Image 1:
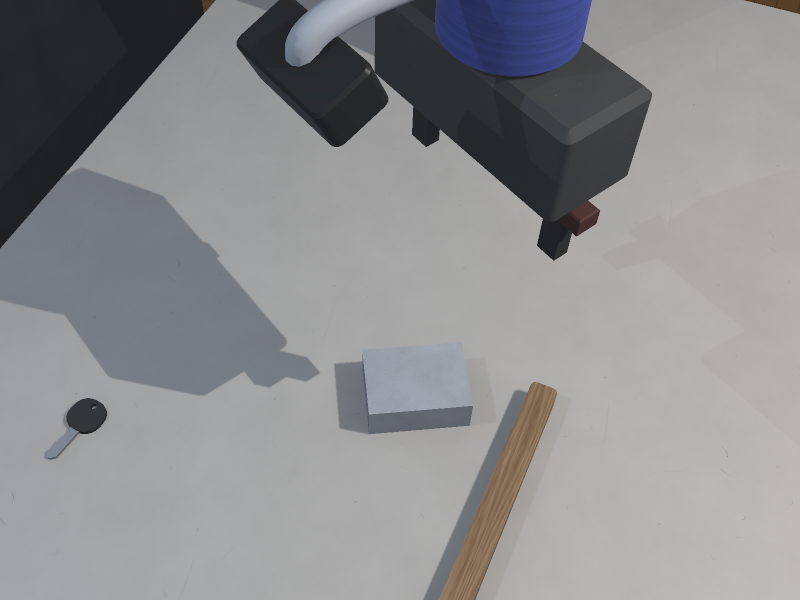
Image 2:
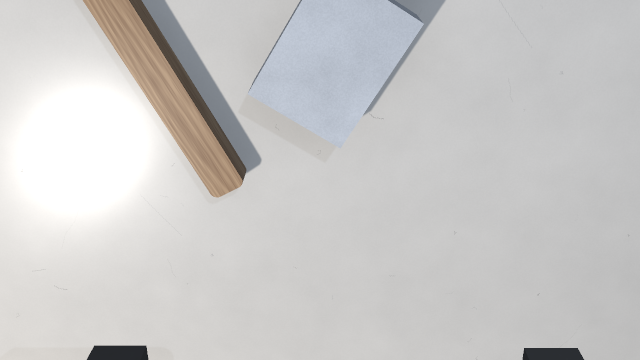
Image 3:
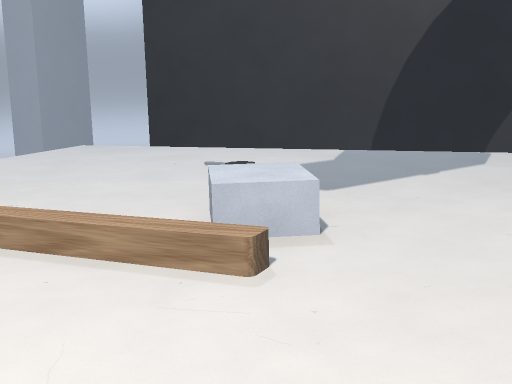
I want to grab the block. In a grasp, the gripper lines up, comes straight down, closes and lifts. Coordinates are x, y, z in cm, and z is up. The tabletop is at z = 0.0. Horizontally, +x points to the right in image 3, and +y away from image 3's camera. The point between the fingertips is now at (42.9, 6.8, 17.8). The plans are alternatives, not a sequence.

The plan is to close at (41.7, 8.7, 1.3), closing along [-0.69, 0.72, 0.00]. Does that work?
No.

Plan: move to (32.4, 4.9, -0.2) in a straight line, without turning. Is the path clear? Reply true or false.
false

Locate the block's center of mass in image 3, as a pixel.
(259, 197)
